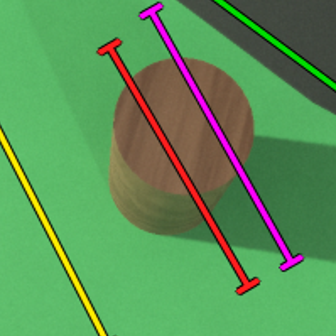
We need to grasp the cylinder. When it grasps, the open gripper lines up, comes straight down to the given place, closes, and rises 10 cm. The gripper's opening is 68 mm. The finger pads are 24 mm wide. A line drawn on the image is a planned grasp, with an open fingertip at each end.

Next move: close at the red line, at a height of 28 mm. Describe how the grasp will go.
It's held firmly, and lifts cleanly.
